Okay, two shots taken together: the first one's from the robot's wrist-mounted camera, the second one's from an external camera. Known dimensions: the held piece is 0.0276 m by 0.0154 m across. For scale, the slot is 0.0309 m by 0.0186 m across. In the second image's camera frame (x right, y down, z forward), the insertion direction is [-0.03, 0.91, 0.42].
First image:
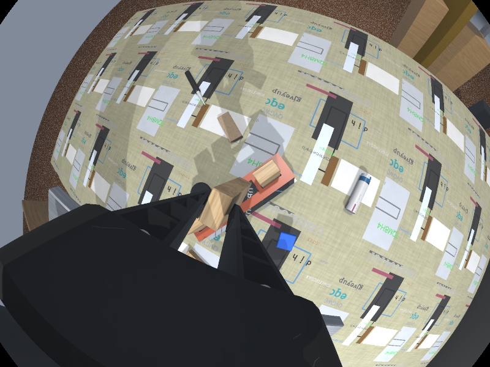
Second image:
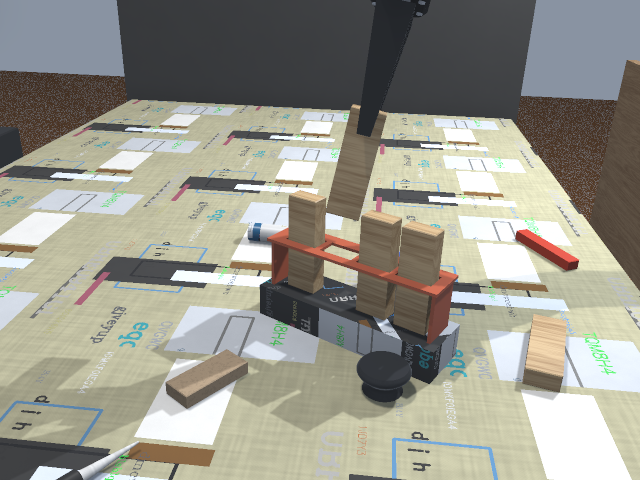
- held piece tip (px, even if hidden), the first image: [240, 190]

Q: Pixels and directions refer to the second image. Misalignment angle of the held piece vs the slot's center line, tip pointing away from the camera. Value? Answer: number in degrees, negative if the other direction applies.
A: -4
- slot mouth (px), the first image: [245, 191]
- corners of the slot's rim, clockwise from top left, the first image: [232, 192], [251, 179], [259, 191], [240, 204]
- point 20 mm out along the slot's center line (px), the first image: [242, 191]
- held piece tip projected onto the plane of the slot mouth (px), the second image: [341, 251]

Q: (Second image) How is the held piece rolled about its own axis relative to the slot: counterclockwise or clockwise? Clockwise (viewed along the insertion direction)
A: counterclockwise
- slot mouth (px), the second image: [341, 251]
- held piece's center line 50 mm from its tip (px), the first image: [228, 199]
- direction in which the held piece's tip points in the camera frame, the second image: [-0.22, 0.91, 0.35]
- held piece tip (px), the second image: [342, 214]
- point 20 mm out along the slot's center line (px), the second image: [342, 229]

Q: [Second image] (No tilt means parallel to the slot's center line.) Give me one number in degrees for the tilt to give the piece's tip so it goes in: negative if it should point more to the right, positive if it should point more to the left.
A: -11°

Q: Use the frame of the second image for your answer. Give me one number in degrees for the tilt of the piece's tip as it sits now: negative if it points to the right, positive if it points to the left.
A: +11°
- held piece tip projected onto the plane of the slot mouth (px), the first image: [245, 191]
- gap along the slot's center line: 3.32 cm
